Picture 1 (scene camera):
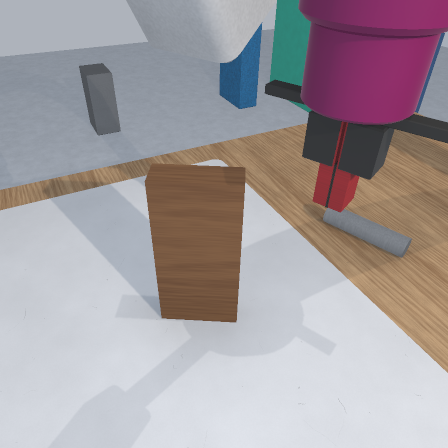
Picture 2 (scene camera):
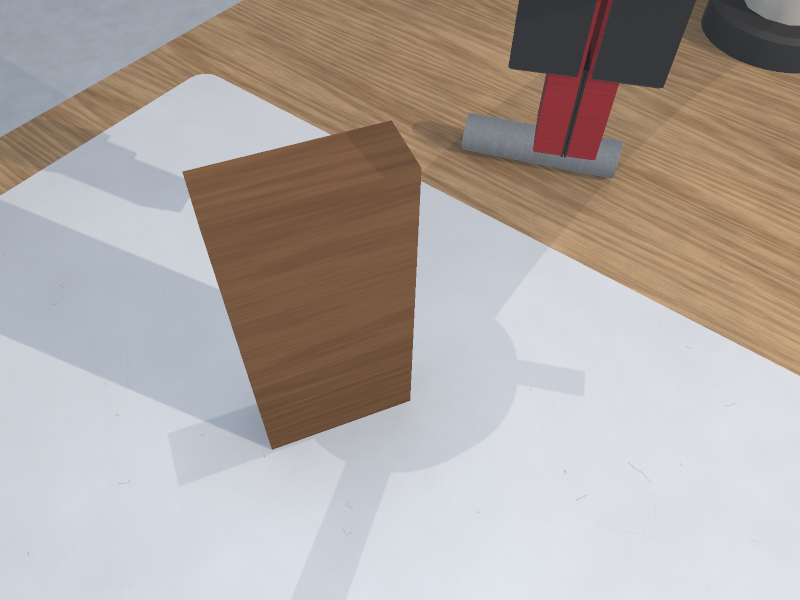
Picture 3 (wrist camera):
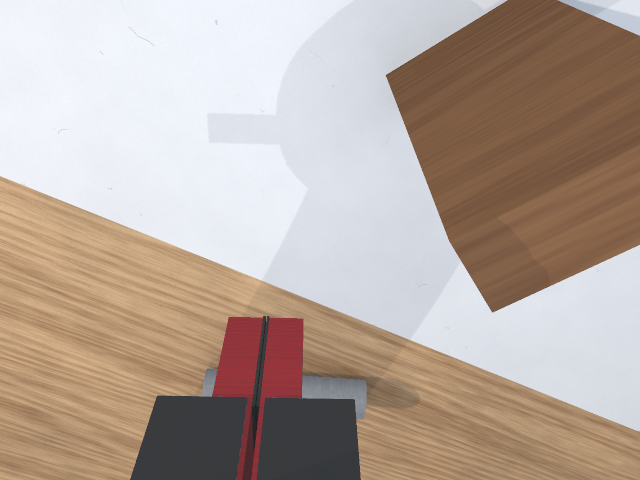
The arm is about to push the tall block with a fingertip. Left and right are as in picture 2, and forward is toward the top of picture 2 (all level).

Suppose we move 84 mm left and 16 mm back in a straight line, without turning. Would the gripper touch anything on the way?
Yes
